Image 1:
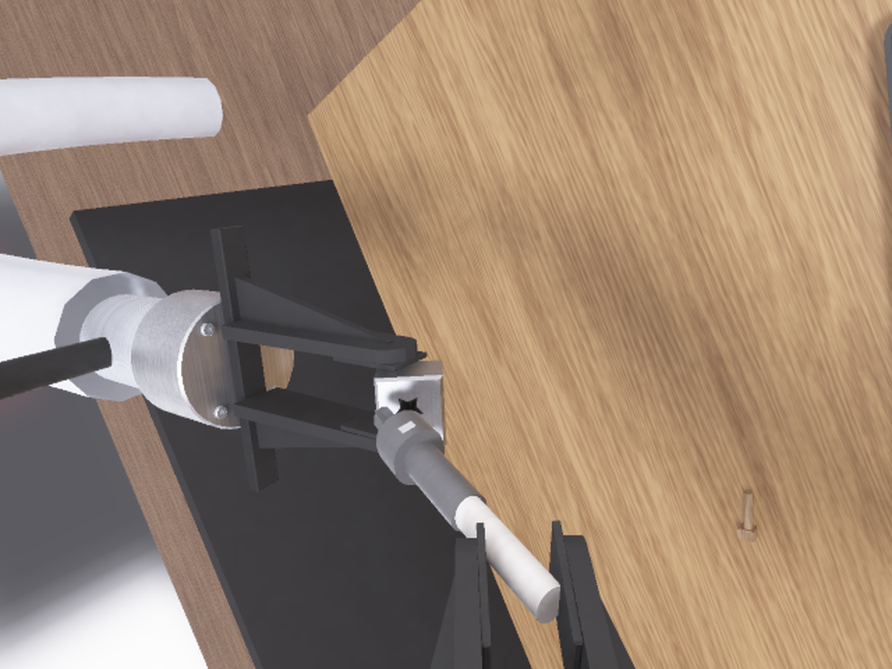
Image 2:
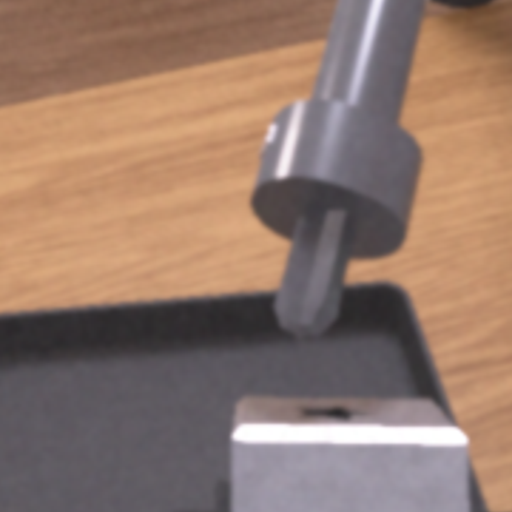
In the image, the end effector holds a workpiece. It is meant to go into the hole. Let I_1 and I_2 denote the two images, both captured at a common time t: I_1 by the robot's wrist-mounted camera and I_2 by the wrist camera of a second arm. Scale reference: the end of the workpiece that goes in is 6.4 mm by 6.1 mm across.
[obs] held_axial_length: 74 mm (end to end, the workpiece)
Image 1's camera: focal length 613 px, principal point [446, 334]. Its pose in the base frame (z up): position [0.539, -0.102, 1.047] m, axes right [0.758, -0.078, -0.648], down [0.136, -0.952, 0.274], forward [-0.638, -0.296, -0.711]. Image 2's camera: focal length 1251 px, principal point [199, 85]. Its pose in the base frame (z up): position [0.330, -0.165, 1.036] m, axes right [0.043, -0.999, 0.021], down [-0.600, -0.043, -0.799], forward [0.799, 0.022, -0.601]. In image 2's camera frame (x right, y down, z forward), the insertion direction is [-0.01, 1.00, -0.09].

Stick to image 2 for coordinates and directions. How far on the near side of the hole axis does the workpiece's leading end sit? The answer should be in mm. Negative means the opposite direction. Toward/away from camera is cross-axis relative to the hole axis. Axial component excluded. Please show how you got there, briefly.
Image 2: tip at [299, 329], hole at [331, 413]
Image 1: tip at [379, 412], hole at [408, 409]
Let g be the gap along the axis, d the offset away from image 2's camera, and s the offset to the right in image 2
s ≈ -3.2 mm
In image 2 it looks 8.0 mm out along the axis: 0.99 g + 0.16 d = 8.0
In image 1 it looks -8.3 mm across the axis (right is positive): 0.99 d + 0.1 s = -8.3
Solving: g = 9.4 mm, d = -8.1 mm
So: +8.1

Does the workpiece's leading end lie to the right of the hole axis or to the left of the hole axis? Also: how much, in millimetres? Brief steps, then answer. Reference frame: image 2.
Tip at [299, 329], hole at [331, 413]
Gap along the axis ≈ 9.5 mm
Pushed straight in, it lands at [299, 425]
Its miss has a component of 31.5 px left
Scale that way ≈ 9.79 px/mm
Offset = 31.5 / 9.79 = 3.2 mm
So: 3.2 mm left

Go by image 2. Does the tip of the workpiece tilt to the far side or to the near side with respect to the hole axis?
Near side

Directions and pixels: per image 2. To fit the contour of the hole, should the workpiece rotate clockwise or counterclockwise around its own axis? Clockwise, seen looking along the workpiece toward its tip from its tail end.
Clockwise

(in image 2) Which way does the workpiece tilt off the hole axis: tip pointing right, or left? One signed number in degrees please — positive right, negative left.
-13
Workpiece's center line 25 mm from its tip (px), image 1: [423, 462]
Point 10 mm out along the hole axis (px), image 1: [407, 423]
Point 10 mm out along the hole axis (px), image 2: [330, 317]
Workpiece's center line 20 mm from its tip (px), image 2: [340, 166]
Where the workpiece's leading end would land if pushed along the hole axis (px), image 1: [381, 400]

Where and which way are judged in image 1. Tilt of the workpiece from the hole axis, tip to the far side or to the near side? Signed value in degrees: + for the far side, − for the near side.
-9

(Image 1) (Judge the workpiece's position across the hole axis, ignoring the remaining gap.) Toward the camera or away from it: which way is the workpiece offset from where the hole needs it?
Toward

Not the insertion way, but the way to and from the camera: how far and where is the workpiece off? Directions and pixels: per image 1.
1.9 mm too close to the camera
